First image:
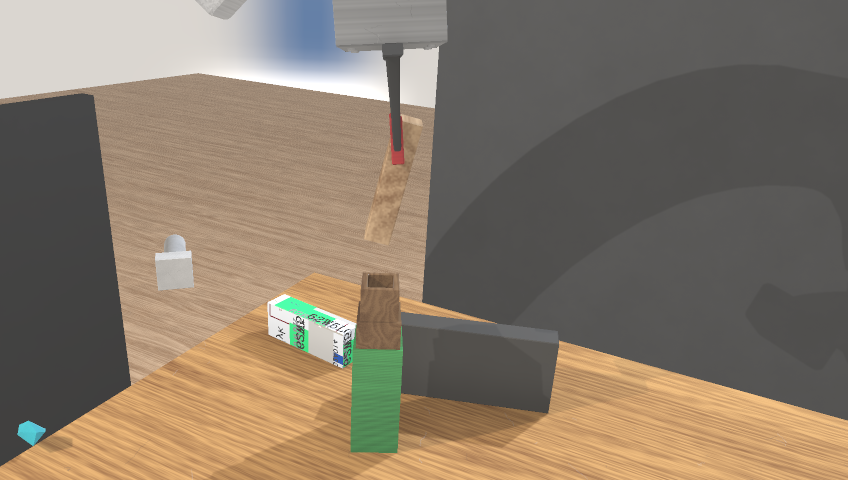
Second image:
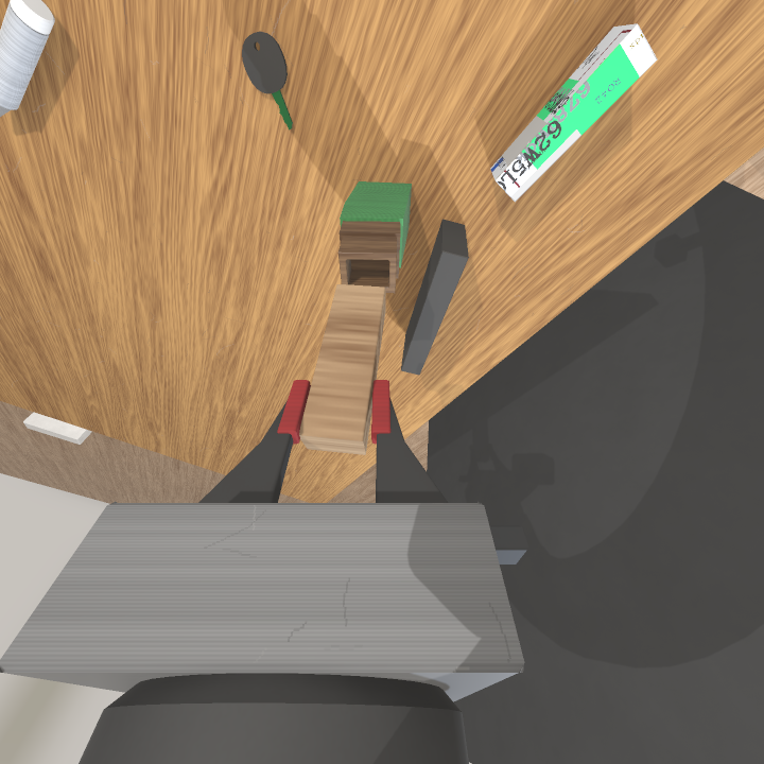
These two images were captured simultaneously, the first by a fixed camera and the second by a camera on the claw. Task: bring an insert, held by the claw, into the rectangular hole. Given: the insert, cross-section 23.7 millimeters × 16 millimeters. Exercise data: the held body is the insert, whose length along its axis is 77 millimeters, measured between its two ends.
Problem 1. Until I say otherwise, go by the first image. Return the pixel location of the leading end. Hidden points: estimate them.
[377, 235]
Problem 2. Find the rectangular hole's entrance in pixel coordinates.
[380, 280]
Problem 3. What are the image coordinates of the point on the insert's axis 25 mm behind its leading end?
[387, 199]
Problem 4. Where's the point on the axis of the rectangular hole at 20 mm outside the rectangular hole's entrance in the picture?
[381, 251]
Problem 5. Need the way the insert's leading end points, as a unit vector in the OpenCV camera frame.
[-0.28, 0.90, 0.33]
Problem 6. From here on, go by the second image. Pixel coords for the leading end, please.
[362, 297]
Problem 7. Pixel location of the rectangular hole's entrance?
[368, 274]
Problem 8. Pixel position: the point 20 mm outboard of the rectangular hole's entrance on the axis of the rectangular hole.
[365, 292]
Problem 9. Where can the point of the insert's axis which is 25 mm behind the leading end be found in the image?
[354, 337]
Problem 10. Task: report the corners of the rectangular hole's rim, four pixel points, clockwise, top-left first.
[345, 259], [389, 260], [389, 287], [348, 286]
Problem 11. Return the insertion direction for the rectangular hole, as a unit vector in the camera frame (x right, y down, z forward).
[0.03, -0.73, 0.68]
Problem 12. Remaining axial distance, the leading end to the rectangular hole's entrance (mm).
31 mm
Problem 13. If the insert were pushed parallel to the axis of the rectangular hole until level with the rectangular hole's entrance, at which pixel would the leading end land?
[366, 268]
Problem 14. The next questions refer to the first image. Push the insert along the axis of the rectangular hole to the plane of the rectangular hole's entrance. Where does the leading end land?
[375, 281]
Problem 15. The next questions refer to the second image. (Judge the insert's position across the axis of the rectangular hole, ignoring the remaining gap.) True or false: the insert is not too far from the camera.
True
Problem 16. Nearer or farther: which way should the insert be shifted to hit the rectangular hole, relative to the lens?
Farther
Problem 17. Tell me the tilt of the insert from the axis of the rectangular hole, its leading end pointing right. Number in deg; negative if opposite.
+2.2
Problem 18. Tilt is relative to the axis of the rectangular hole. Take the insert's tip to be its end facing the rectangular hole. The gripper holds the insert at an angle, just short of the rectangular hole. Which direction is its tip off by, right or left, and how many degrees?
Right, 2.2 degrees
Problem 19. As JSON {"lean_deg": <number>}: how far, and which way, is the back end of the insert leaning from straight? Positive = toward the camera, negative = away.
{"lean_deg": -13.2}
